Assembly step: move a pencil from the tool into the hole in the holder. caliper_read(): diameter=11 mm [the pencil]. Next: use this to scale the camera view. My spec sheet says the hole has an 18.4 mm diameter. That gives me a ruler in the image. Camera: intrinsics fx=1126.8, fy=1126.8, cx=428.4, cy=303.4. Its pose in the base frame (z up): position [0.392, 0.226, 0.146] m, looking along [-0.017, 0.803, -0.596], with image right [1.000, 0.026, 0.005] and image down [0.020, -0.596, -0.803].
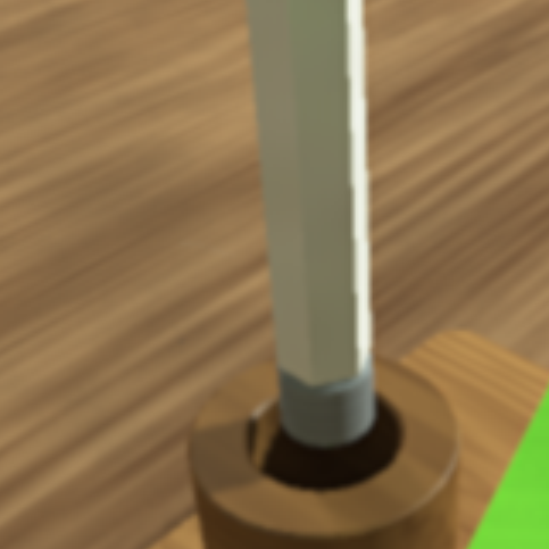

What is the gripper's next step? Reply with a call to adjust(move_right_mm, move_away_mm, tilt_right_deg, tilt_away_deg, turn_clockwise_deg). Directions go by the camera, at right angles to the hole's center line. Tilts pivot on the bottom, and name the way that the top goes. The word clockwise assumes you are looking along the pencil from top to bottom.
adjust(-0.5, -0.6, 0, 0, 0)
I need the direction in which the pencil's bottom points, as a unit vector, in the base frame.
[-0.01, -0.01, -1.00]
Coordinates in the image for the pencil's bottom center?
(327, 420)
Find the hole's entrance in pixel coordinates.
(324, 433)
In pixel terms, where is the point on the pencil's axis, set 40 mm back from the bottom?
(311, 118)
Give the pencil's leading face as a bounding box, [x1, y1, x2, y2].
[290, 395, 365, 446]
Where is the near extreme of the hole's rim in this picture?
(328, 488)
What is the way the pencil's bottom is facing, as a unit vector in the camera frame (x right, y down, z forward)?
[-0.01, 0.81, 0.59]
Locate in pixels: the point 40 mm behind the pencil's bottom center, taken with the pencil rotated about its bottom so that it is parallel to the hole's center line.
(308, 120)
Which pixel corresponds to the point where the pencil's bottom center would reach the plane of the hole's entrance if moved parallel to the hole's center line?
(328, 429)
